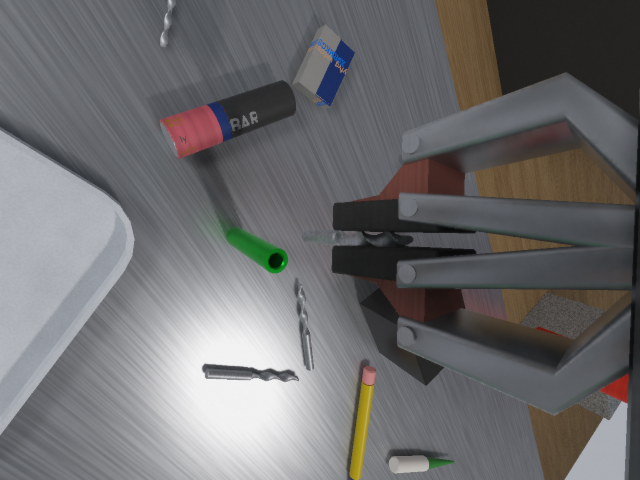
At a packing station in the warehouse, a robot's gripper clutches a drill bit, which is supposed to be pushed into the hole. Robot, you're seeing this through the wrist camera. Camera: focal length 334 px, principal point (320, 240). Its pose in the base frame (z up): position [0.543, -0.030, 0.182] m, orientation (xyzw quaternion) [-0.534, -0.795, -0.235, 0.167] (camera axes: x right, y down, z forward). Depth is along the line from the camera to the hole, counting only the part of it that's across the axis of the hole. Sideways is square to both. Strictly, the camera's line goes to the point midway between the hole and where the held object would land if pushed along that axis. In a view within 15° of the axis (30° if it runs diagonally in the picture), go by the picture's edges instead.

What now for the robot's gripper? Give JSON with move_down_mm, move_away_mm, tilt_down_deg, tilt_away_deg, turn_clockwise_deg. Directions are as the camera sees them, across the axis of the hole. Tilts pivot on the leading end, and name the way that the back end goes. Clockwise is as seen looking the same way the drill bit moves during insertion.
{"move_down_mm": 15.4, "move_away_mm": -7.4, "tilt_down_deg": 7, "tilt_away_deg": 9, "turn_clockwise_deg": 0}
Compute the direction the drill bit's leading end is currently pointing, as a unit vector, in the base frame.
[0.13, 0.15, -0.98]
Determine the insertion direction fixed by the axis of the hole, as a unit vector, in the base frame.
[0.00, 0.00, -1.00]
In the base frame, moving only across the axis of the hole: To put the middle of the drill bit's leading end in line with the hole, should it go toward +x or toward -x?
+x
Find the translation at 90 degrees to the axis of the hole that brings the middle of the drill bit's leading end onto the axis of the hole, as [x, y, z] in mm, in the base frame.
[14.8, -8.6, 0.0]
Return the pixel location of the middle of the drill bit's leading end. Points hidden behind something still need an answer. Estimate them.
(307, 236)
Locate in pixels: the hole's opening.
(276, 261)
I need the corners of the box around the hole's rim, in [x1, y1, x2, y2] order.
[269, 253, 283, 268]
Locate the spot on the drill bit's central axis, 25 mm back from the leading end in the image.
(335, 237)
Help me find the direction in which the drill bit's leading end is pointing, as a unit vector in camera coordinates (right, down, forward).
[-0.44, -0.03, 0.90]
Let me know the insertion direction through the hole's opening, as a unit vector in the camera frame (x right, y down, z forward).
[-0.52, -0.20, 0.83]
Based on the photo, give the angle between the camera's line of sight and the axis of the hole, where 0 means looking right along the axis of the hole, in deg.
28
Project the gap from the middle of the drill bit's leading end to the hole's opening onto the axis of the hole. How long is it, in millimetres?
1.9 mm
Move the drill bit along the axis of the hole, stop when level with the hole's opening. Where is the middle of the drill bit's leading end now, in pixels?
(305, 235)
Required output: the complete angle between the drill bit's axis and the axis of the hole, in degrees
11
